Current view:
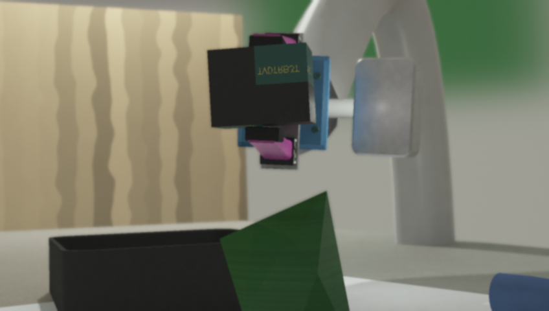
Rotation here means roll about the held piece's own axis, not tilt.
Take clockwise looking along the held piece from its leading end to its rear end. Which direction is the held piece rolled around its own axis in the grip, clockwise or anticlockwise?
anticlockwise
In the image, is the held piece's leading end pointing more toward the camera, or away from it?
toward
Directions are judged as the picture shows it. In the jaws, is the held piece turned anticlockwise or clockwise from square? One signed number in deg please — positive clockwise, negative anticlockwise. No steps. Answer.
-6
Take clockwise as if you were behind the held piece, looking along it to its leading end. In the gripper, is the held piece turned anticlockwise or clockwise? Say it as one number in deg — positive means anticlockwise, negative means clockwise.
-6
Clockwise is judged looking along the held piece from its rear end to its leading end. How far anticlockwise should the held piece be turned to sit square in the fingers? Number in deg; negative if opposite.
6
